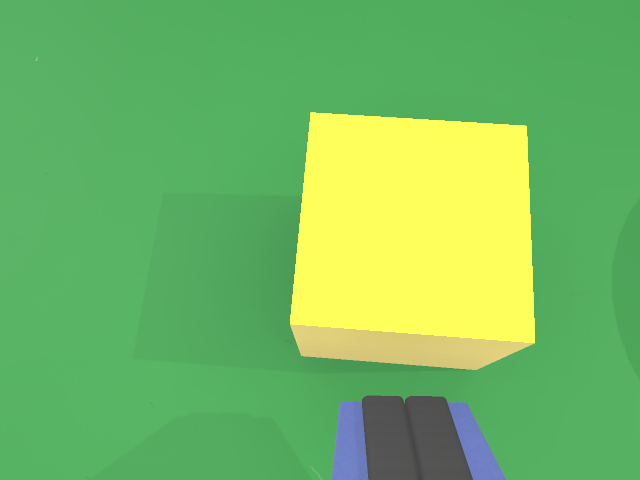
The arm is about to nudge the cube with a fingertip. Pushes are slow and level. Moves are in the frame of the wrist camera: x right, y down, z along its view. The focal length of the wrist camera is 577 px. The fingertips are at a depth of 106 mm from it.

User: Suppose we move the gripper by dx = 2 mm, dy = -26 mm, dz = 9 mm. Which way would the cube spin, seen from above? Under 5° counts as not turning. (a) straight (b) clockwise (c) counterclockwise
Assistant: a
